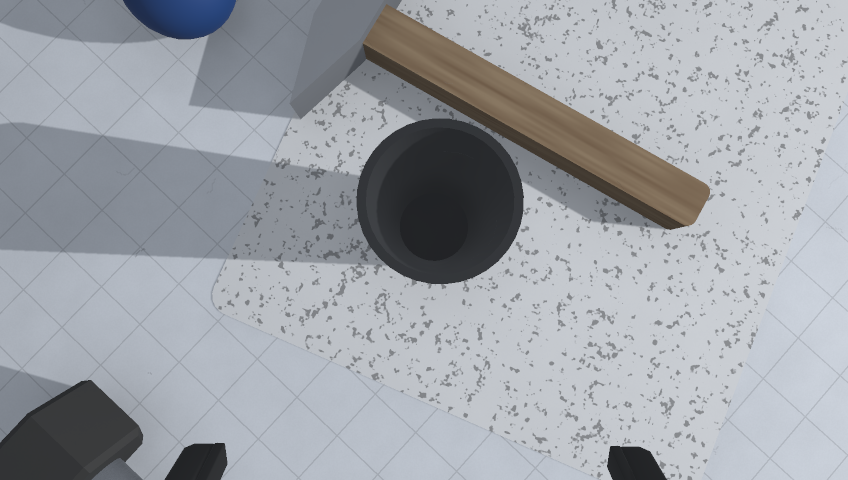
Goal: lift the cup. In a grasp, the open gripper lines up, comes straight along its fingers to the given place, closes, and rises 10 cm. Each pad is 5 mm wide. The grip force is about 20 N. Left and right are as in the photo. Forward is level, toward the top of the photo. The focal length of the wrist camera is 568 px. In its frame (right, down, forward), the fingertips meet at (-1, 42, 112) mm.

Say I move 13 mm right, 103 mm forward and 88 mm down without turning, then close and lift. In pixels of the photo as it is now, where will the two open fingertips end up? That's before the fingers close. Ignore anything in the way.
(351, 93) and (555, 95)

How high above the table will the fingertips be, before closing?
98 mm

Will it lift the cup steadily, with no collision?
No

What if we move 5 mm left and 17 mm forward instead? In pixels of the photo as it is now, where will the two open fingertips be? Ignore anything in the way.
(205, 365) and (581, 368)

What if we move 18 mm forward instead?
(229, 361) and (605, 364)

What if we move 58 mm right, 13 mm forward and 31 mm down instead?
(498, 364) and (792, 367)

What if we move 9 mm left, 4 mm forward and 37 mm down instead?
(242, 393) and (528, 396)
